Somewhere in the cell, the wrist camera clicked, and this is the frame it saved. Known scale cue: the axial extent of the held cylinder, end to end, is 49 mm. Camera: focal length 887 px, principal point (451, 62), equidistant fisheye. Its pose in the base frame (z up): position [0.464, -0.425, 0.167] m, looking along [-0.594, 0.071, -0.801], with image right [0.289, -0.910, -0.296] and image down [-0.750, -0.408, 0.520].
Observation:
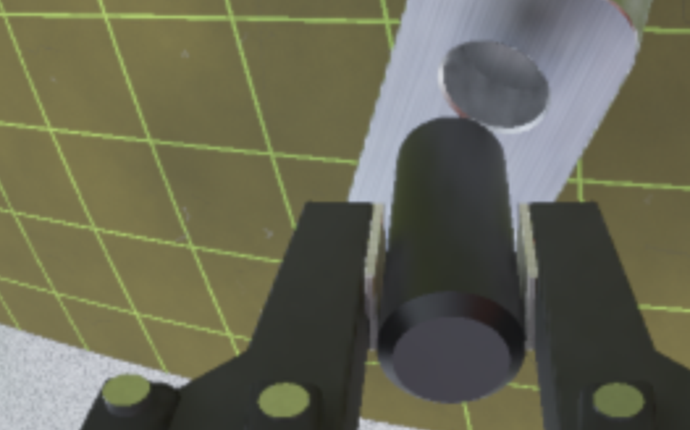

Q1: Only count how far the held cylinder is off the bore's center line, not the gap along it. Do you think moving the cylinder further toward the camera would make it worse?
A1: No
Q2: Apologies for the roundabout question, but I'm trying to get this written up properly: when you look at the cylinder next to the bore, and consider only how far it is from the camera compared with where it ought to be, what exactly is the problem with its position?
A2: It's too far from the camera
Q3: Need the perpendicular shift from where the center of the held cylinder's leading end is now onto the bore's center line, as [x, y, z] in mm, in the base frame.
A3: [3.5, -1.4, 0.4]
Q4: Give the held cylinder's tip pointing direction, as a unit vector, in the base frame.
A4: [-0.27, 0.22, -0.94]
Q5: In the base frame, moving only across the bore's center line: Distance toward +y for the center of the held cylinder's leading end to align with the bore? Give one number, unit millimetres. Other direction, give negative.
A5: -1.4
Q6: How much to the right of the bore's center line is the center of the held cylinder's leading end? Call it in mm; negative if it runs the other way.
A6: -1.2
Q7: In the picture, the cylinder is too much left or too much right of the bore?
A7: Too much left
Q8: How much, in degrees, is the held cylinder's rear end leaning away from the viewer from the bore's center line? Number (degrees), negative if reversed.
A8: -22
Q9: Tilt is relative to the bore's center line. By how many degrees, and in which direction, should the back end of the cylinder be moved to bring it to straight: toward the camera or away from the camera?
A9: 22°, away from the camera
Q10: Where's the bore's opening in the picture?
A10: (493, 88)
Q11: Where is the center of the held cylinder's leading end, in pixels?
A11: (451, 159)
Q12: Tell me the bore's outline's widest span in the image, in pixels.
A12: 110 px
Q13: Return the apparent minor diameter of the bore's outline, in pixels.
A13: 80 px
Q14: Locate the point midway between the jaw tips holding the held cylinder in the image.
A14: (451, 239)
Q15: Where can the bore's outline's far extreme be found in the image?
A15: (476, 123)
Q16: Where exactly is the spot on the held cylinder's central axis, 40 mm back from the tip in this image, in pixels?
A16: (451, 315)
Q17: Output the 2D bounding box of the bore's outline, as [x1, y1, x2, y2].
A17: [441, 44, 546, 130]
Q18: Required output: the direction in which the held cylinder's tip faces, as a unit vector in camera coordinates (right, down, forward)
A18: [0.00, -0.38, 0.93]
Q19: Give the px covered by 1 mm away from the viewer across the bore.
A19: 4.3
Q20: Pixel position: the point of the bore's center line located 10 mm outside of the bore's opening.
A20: (475, 126)
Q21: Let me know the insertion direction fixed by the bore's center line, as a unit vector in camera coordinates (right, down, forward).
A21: [0.32, -0.59, 0.74]
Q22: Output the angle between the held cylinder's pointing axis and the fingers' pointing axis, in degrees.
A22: 0 degrees
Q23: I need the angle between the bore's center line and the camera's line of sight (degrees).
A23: 43 degrees
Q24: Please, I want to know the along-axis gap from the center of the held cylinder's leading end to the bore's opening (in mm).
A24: 15.5 mm
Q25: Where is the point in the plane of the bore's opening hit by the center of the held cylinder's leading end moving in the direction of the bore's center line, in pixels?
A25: (480, 99)
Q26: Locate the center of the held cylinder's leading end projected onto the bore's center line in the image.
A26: (464, 149)
